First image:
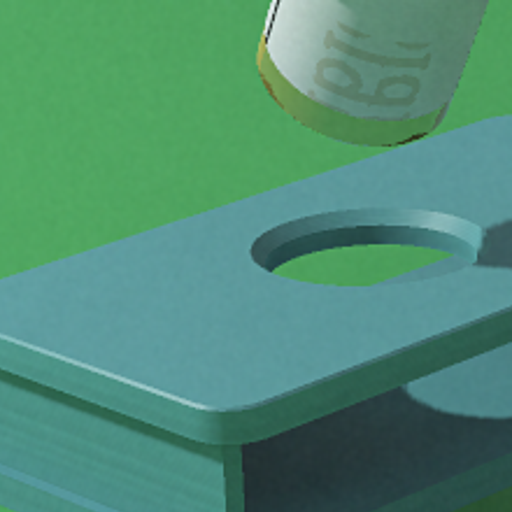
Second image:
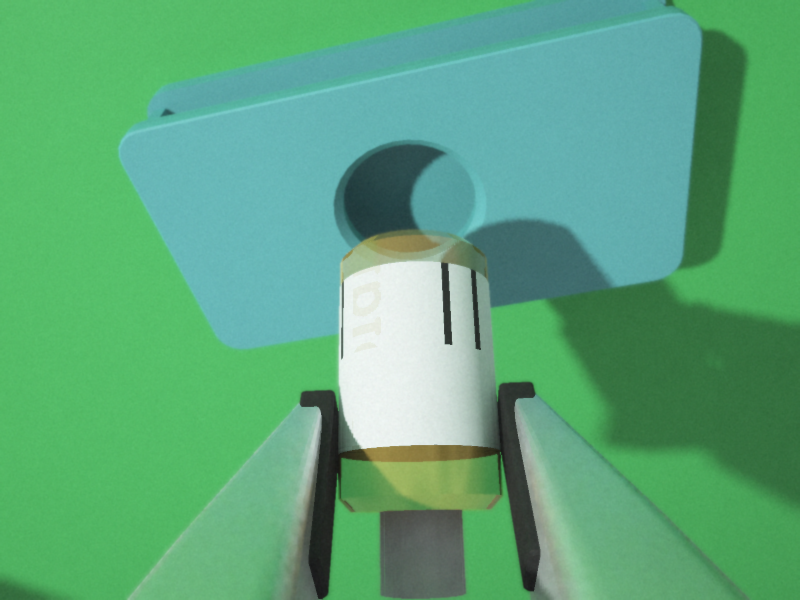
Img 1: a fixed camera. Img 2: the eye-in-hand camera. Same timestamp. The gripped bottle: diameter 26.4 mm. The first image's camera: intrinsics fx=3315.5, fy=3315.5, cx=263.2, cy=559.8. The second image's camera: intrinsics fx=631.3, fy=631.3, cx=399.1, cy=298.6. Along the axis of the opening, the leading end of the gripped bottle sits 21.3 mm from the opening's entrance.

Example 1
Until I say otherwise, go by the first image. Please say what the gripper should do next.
Tilt the gripped bottle's rear end 16° to the left and 27° further from the camera, pivoting on its leading end. Shift the gripped bottle 1.8 mm to the right and 3.0 mm nearer to the camera. Then push it straight in.
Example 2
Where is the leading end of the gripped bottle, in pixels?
(350, 86)
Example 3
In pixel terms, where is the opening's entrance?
(370, 245)
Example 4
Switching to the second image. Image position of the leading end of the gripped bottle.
(413, 256)
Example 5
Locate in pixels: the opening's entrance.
(409, 210)
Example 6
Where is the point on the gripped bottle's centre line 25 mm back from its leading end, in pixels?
(417, 392)
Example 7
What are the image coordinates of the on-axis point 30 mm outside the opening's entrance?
(414, 301)
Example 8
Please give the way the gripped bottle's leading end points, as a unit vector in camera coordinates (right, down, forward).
[-0.02, -0.94, 0.34]
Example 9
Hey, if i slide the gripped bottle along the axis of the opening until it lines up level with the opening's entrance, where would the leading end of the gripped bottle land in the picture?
(410, 196)
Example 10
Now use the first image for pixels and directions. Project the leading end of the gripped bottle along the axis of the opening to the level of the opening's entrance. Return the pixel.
(356, 239)
